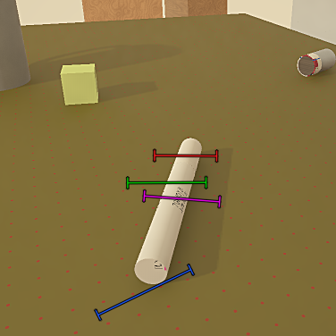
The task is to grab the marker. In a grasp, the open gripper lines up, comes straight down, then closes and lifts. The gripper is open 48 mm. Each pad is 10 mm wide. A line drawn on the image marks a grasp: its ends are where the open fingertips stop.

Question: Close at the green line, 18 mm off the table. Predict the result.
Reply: The fingers miss it, and close on air.
